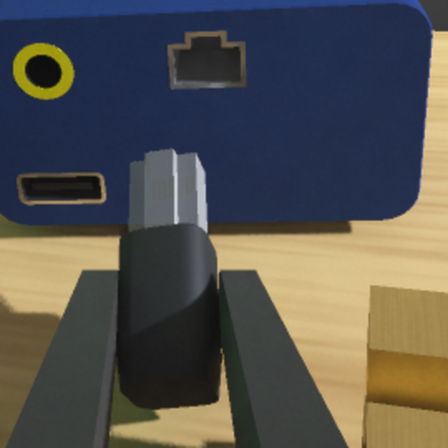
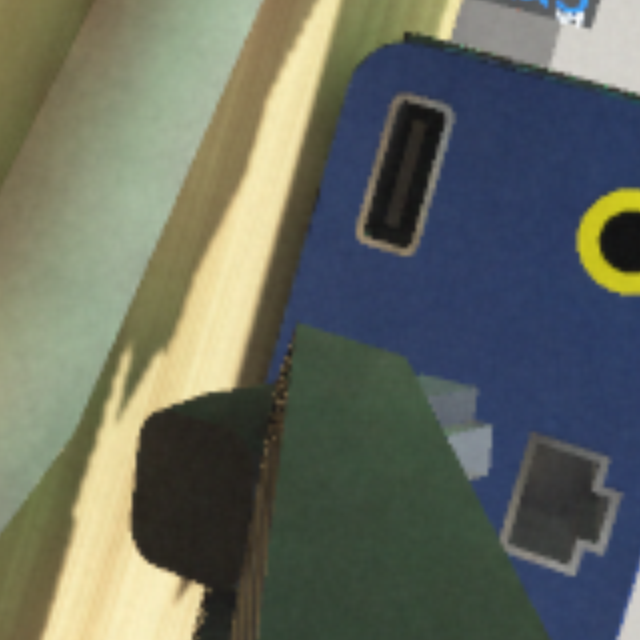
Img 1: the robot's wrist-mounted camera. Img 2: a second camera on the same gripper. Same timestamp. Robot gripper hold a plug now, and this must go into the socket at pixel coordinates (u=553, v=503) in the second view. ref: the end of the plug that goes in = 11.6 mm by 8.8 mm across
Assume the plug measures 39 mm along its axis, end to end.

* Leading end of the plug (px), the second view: [445, 436]
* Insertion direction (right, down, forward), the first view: [0.08, -0.44, 0.89]
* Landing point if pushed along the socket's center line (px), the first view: [172, 129]
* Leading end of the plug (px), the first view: [167, 166]
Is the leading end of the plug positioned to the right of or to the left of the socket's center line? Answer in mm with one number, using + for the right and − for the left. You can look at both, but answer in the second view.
-12.5
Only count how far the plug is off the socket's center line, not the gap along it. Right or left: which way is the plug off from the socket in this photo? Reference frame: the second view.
It's off to the left.
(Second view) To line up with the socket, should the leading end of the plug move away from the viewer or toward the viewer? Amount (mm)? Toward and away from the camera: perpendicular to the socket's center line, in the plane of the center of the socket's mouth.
Away, 7.8 mm
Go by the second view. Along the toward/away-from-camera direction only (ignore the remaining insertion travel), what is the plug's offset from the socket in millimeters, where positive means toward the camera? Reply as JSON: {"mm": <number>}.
{"mm": 7.8}
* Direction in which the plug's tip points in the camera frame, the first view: [0.00, -0.79, 0.61]
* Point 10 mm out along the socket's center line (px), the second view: [550, 533]
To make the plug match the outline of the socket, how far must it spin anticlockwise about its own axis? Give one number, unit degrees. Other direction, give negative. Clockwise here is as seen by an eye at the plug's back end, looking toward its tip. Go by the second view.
-11
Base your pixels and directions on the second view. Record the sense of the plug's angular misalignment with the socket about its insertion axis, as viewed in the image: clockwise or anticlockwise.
anticlockwise
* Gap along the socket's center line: 13.5 mm
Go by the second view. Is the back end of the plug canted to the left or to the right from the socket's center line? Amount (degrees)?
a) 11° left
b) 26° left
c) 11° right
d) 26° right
b
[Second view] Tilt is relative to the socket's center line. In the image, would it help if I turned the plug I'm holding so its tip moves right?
No
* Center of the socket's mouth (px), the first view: [207, 65]
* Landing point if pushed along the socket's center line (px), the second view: [458, 405]
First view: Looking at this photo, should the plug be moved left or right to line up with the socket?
It should be moved right.
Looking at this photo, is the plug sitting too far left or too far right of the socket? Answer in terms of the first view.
It's sitting too far left.
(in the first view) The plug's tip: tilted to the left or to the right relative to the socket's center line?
Left
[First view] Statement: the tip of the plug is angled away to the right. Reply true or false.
false
